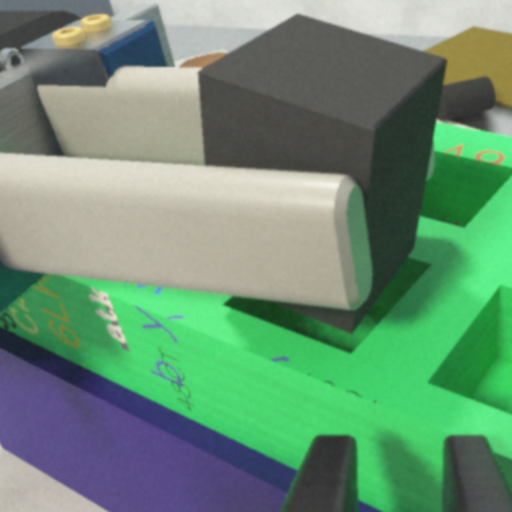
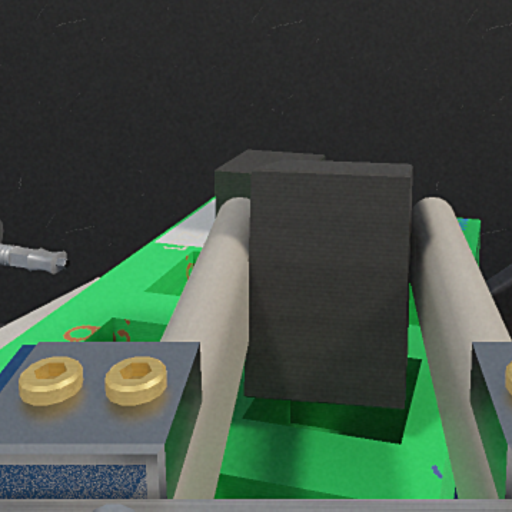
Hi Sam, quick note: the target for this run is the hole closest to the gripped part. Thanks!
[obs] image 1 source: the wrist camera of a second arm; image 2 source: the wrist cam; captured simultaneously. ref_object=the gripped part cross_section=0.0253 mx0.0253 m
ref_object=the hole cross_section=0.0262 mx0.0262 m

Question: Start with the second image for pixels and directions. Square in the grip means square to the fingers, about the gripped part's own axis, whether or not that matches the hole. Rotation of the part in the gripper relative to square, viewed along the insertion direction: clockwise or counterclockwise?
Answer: Clockwise
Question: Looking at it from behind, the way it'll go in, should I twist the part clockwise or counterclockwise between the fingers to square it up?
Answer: counterclockwise
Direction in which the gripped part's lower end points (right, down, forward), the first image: [-0.12, 0.73, 0.67]
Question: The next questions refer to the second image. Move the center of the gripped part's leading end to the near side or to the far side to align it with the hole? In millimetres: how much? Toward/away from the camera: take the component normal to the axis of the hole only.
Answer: Far side, 2.0 mm
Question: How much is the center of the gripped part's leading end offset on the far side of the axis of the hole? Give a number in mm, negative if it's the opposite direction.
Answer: -2.0
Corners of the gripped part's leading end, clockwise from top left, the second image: (276, 347), (407, 356), (404, 410), (243, 398)
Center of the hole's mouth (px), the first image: (329, 284)
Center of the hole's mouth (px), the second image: (338, 386)
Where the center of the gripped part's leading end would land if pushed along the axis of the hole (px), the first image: (321, 279)
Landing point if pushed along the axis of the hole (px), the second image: (332, 393)
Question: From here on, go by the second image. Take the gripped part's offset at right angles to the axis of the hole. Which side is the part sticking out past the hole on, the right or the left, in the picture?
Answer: left
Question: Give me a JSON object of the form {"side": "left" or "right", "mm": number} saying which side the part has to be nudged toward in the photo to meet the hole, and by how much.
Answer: {"side": "right", "mm": 1.0}
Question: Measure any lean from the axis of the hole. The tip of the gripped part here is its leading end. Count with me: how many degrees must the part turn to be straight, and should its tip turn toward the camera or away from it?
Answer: 10.6 degrees, away from the camera.
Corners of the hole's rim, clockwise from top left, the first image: (221, 305), (312, 228), (432, 264), (351, 354)
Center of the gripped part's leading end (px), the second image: (333, 375)
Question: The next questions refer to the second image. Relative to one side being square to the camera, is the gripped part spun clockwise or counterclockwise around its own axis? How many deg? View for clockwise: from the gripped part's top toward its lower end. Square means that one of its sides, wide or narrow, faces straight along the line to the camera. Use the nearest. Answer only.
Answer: Clockwise, 6.5°
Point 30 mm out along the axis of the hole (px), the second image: (340, 223)
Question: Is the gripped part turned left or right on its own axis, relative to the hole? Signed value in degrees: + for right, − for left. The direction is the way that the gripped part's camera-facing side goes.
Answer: +6.8
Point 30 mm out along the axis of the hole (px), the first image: (307, 121)
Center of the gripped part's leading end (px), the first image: (318, 263)
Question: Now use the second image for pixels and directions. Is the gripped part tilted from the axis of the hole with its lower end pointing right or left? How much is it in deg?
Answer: Left, 1.1°
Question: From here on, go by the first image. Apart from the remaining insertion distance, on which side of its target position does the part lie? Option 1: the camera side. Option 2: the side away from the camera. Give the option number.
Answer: 2
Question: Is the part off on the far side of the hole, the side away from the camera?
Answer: Yes
